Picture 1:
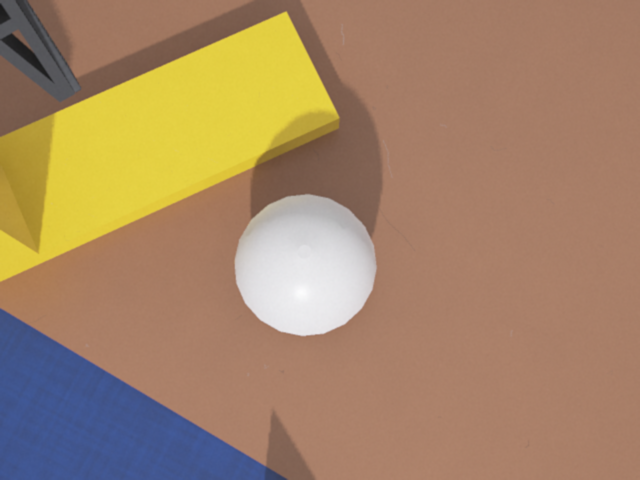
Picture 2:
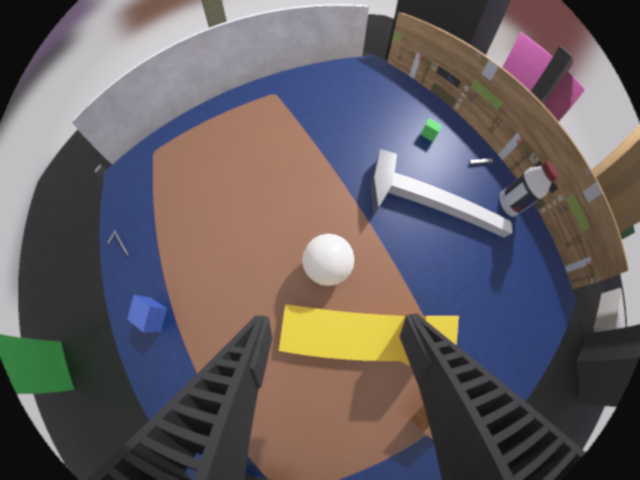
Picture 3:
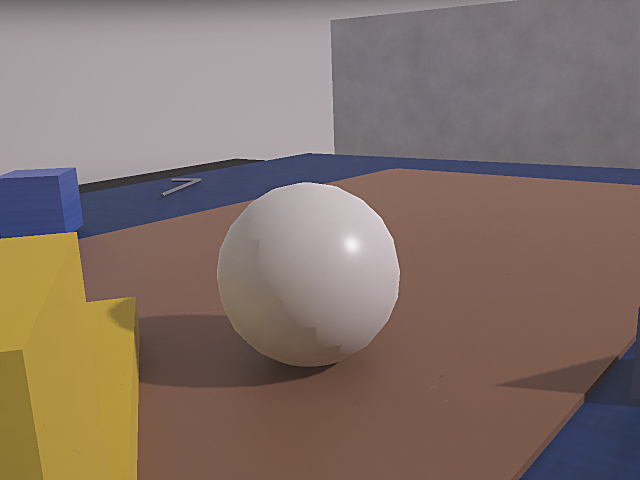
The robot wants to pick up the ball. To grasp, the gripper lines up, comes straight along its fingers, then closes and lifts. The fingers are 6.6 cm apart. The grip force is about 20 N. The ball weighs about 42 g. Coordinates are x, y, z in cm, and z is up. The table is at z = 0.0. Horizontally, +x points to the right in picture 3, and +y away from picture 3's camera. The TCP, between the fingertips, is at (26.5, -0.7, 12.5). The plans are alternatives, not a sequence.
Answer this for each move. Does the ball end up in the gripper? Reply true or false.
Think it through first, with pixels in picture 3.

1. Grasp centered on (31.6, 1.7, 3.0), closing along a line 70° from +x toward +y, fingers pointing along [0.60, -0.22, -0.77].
Open fingertips: (239, 294) and (330, 230)
Their height above the table: 3.0 cm
Way in: clear.
The fingers overlap it by 1.9 cm from their tips.
Width at the pads: 4.8 cm
Once gripped, the pads press on it about 15° from head-on.
Weight: about 42 g
Center of mass: (308, 273)
The pads can hold that.
Answer: true

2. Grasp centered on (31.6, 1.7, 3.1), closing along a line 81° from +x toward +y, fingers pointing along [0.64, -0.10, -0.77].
Open fingertips: (263, 290) and (310, 226)
Their height above the table: 3.1 cm
Way in: clear.
The fingers overlap it by 1.8 cm from their tips.
Width at the pads: 4.7 cm
Once gripped, the pads press on it about 15° from head-on.
Weight: about 42 g
Center of mass: (308, 273)
The pads can hold that.
Answer: true

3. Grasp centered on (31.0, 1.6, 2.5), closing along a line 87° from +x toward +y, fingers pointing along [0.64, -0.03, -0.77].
Open fingertips: (251, 319) and (282, 247)
Their height above the table: 2.5 cm
Way in: clear.
The fingers overlap it by 1.9 cm from their tips.
Width at the pads: 4.8 cm
Once gripped, the pads press on it about 20° from head-on.
Weight: about 42 g
Center of mass: (308, 273)
The pads can hold that.
Answer: true
